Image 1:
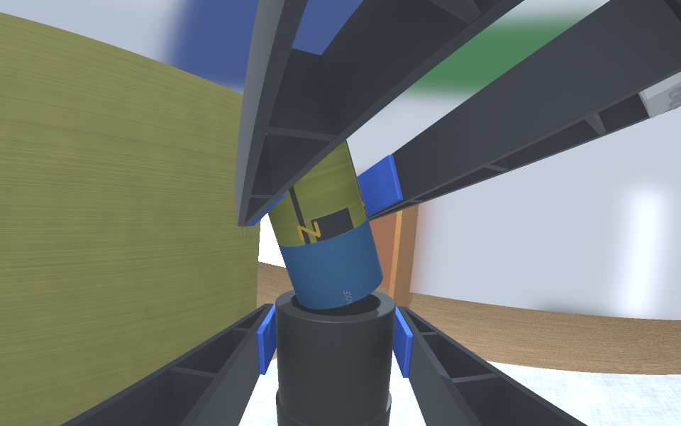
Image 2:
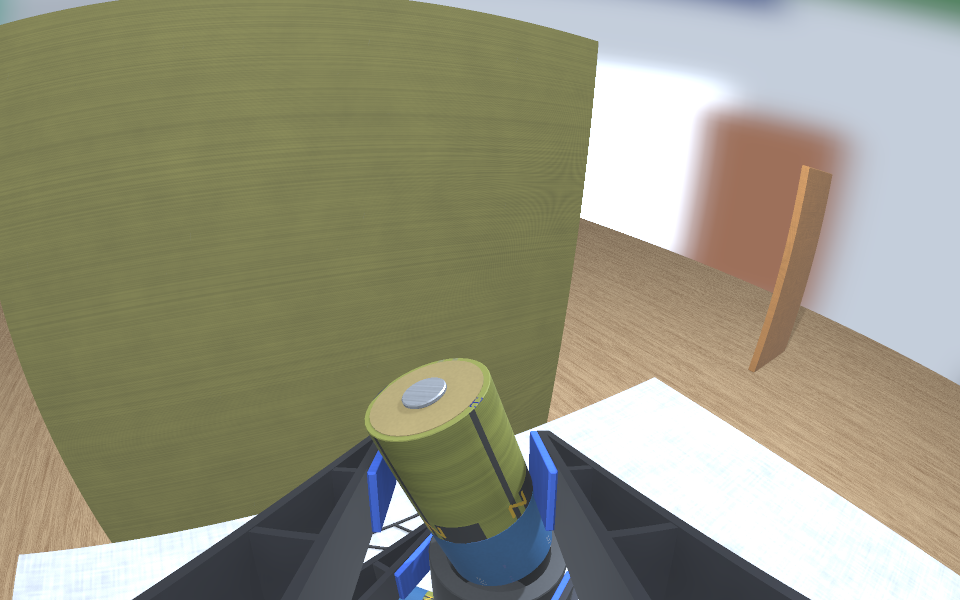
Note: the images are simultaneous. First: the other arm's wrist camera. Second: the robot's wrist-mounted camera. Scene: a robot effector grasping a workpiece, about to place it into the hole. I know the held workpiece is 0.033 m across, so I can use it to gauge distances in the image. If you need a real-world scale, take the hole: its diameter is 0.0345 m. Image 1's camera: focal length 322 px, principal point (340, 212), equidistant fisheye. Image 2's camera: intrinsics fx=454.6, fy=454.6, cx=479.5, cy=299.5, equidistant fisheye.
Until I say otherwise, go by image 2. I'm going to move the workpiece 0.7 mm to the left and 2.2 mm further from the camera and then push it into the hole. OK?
Not yet. Tilt the workpiece's rear end 20 deg to the right, pivoting on its leading end. Then make that move, and slide it straight in.
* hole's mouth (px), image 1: (335, 300)
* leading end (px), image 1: (340, 286)
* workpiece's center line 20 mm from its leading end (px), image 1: (324, 236)
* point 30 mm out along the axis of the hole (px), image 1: (337, 221)
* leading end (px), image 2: (501, 543)
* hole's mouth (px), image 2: (498, 549)
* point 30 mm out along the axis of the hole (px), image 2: (502, 487)
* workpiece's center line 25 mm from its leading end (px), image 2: (474, 493)
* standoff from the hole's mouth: 6.1 mm
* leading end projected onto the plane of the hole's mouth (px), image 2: (500, 554)
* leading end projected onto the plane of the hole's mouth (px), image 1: (339, 301)
